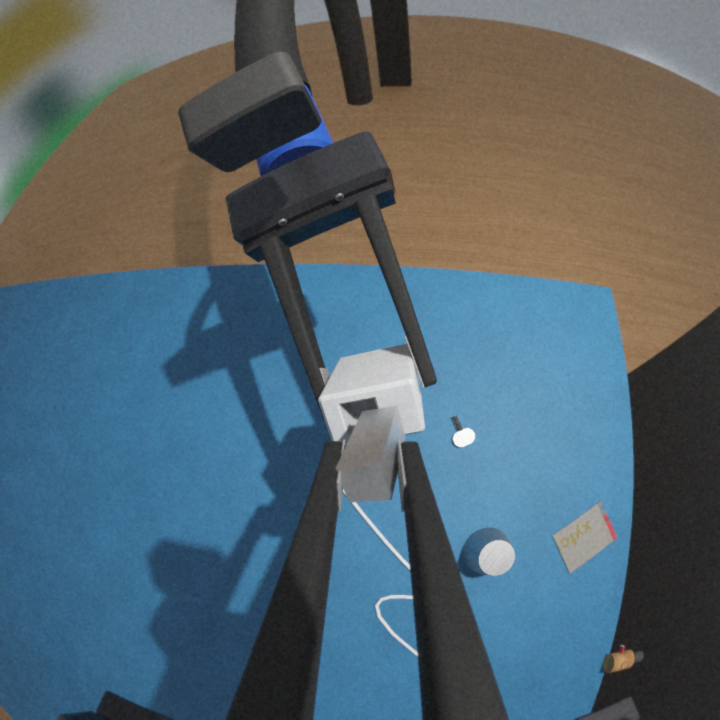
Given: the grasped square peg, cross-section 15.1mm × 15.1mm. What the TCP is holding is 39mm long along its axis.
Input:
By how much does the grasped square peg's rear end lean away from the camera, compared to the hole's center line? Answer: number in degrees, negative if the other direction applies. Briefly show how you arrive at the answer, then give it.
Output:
If it were straight, the grasped square peg would be seen about 30° from end-on
It's seen about 33° from end-on
Its rear end leans 33 - 30 = 3° further from the camera, so its tip points nearer to the camera
Final answer: 3
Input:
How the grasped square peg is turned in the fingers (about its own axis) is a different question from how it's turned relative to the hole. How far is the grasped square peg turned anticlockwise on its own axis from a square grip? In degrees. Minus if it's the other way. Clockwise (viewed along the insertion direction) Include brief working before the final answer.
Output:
Across its tip, its midline runs from [367, 426] to [401, 421]
Square in the fingers, that would run from [366, 422] to [402, 425]
So it's rolled about 16° anticlockwise
Final answer: 16
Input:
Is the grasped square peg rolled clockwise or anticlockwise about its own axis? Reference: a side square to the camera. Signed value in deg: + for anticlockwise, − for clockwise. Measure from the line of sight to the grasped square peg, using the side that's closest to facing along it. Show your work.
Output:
Across its tip, its midline runs from [367, 426] to [401, 421]
Square to the camera, that would run from [367, 418] to [401, 429]
So it's rolled about 30° anticlockwise
Final answer: 30
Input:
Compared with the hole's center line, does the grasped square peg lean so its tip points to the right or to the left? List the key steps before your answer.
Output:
Tip at [384, 424]
30 mm back along its center line: [369, 468]
If it were straight, that would be at [379, 466]
The difference has a component of 9.7 px to the left
At about 2.91 px/mm, that's 9.7 / 2.91 = 3.3 mm
Its rear end leans asin(3.3 / 30) = 6° that way, so its tip points to the right
Final answer: Right
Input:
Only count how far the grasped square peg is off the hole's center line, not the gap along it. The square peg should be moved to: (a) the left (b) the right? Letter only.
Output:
a
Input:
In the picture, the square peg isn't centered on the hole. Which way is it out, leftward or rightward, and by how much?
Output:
Rightward, 10.1 mm
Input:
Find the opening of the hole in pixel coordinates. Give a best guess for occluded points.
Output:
[360, 417]
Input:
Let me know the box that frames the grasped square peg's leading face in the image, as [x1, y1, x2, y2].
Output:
[362, 405, 405, 440]
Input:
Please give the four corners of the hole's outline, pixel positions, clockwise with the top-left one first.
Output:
[338, 405], [374, 398], [382, 430], [348, 435]
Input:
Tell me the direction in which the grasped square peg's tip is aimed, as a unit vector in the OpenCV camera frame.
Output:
[0.22, -0.33, 0.92]
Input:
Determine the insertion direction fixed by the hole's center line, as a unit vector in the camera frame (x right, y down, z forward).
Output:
[0.10, -0.30, 0.95]
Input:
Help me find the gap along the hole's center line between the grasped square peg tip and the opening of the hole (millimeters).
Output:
2.9 mm
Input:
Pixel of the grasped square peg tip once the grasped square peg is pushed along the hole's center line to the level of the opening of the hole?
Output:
[384, 420]
